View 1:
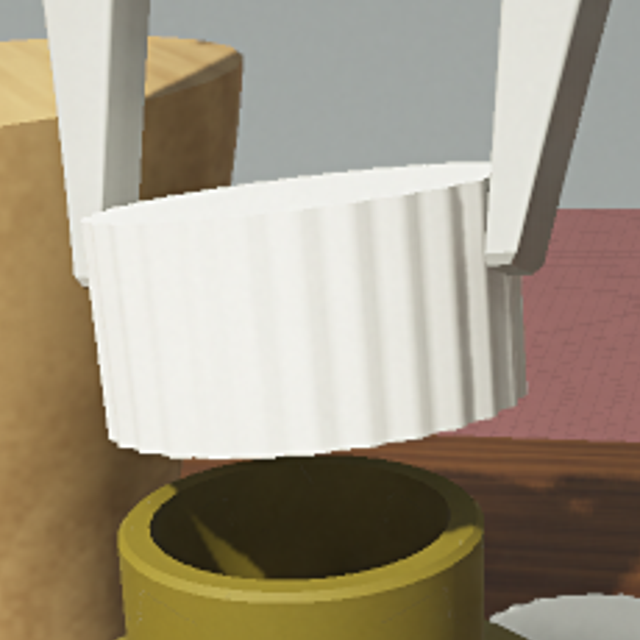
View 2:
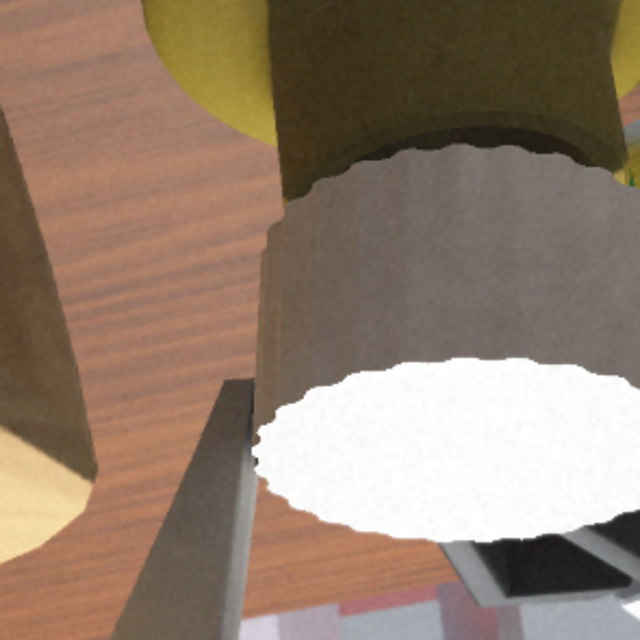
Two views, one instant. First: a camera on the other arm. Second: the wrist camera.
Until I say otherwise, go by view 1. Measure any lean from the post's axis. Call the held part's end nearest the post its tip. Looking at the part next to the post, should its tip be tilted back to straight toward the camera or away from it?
Its tip should be tilted back away from the camera.

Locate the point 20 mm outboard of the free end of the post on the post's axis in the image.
[291, 359]

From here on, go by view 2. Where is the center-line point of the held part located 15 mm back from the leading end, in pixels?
[473, 381]

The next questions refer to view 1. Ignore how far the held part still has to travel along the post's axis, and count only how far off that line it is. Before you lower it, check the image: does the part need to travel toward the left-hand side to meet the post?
Yes

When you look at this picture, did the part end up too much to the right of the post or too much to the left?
right

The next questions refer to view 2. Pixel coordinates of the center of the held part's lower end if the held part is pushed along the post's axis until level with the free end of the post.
[458, 184]

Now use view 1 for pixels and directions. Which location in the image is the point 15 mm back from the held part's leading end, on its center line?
[302, 283]

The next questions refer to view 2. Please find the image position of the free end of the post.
[460, 205]

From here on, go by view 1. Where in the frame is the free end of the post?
[298, 517]

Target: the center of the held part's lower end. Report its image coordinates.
[314, 408]

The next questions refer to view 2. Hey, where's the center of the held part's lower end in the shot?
[471, 272]

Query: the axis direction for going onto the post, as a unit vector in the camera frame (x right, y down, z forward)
[-0.14, -0.94, 0.30]

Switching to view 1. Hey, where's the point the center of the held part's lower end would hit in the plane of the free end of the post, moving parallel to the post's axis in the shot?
[317, 501]

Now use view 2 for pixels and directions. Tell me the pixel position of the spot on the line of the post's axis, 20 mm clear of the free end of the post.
[480, 348]

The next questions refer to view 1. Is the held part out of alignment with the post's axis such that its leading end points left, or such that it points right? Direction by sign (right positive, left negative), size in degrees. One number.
2.9

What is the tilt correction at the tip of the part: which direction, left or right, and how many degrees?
Left, 2.9°

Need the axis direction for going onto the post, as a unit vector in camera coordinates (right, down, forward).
[0.09, 0.89, 0.45]

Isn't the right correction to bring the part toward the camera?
Yes

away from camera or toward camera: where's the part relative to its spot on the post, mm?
away from camera, 4.8 mm
